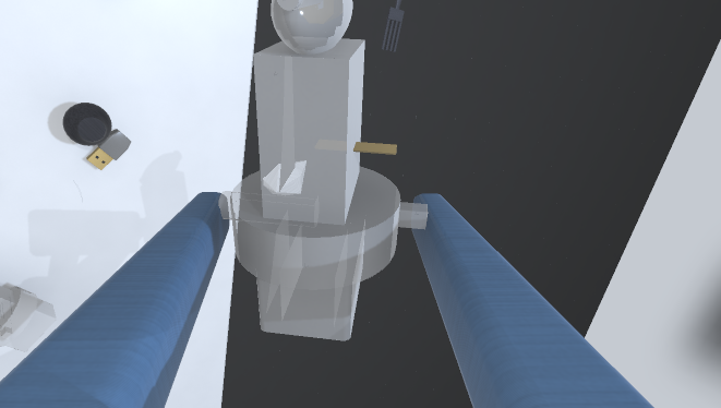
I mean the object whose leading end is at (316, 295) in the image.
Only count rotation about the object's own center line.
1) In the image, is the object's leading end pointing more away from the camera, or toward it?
Away
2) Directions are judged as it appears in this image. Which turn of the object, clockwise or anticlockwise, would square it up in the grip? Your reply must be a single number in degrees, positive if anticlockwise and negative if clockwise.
10.2
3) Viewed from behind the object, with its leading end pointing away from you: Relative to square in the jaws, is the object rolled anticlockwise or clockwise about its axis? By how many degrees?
Clockwise, 10.2°
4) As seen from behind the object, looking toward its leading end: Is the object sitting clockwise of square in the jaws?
Yes
